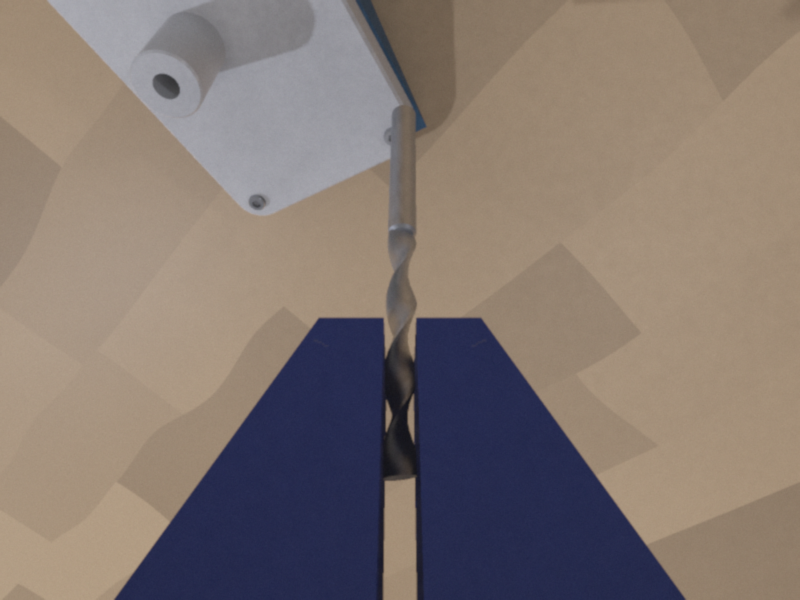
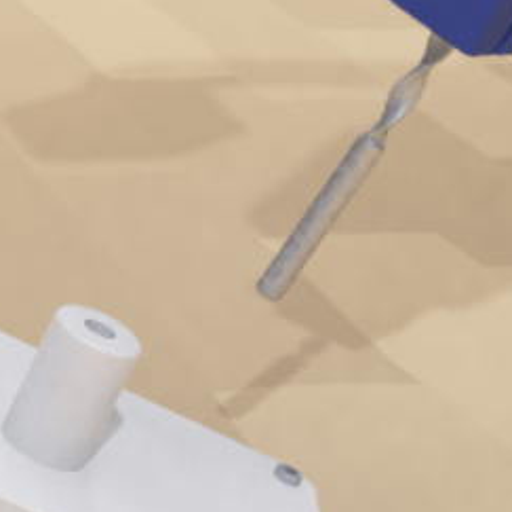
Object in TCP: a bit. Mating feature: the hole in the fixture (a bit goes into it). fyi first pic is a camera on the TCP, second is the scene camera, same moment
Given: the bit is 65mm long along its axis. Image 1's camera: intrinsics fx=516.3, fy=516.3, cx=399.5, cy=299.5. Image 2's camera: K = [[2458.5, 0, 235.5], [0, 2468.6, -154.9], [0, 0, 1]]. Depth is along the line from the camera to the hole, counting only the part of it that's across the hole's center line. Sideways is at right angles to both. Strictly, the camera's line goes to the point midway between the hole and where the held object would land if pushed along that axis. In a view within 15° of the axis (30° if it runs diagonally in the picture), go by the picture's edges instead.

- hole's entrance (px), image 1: x=166, y=86
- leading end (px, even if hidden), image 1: x=403, y=113
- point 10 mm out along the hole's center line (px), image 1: x=148, y=114
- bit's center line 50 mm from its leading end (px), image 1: x=400, y=360
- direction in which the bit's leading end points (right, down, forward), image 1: [0.01, -0.83, 0.56]
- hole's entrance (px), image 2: x=100, y=329
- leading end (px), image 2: x=267, y=293
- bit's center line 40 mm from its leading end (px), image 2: x=415, y=79
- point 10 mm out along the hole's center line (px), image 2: x=131, y=264
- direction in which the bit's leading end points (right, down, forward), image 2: [-0.54, 0.81, 0.22]
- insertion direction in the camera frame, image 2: [-0.43, 0.89, 0.15]
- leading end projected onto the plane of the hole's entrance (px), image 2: x=258, y=310
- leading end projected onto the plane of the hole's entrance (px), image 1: x=403, y=106
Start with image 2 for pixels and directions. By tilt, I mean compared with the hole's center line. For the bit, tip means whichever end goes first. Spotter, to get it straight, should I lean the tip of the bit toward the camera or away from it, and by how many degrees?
Toward the camera, 4°
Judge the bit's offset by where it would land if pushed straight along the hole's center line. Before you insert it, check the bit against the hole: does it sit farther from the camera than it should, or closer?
Farther
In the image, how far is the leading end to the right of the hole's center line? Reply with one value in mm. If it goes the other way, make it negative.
18.8
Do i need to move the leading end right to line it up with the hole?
no
